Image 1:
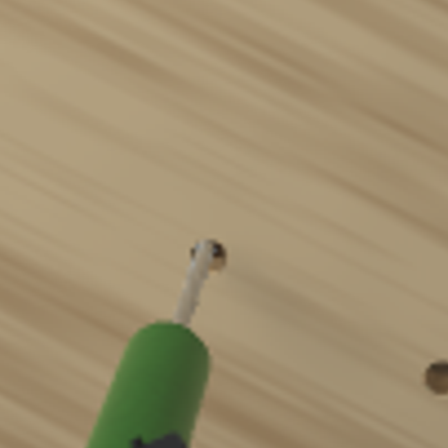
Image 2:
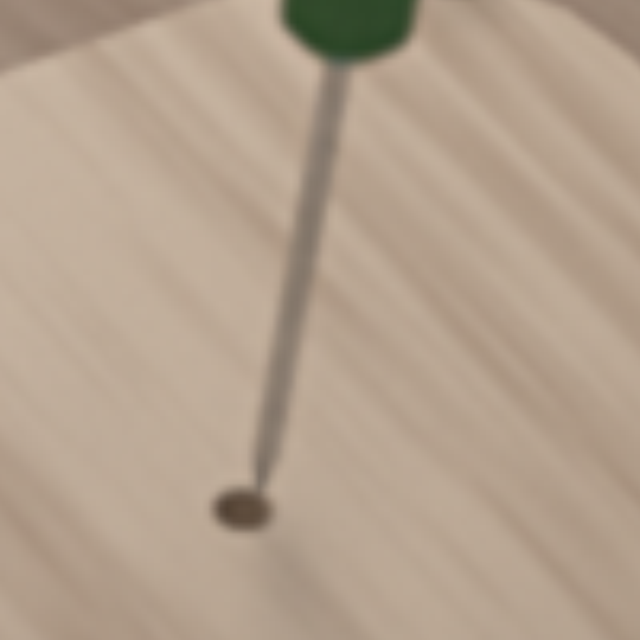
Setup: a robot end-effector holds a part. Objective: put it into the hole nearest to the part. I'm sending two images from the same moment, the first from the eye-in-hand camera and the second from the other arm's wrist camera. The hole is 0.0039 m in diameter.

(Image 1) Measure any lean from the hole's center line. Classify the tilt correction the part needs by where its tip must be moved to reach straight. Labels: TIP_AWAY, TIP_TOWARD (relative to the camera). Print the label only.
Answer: TIP_TOWARD

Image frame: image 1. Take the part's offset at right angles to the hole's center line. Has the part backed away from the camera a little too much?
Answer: No

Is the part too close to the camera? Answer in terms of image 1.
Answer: Yes.
